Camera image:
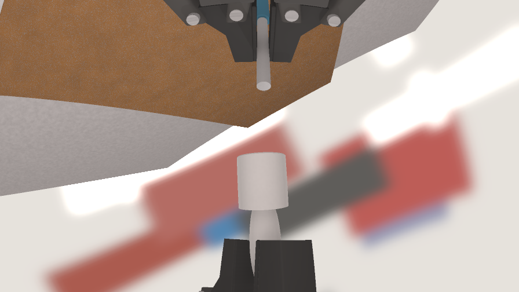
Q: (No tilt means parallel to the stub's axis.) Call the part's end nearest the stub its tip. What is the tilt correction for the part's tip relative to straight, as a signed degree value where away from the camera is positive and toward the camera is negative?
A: +9°

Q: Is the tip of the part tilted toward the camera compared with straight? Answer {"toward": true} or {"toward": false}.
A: {"toward": true}

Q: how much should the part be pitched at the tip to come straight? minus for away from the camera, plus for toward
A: -9°

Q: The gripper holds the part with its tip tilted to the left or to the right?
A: The tip is tilted to the left.

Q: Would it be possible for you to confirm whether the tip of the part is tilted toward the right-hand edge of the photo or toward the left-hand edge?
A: It is tilted toward the left-hand edge.

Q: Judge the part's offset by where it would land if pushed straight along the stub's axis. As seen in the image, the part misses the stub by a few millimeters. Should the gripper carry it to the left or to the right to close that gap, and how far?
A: To the right, 1.1 mm

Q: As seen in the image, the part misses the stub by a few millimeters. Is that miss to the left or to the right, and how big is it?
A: To the left, 1.1 mm

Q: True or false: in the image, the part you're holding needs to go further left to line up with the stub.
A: False
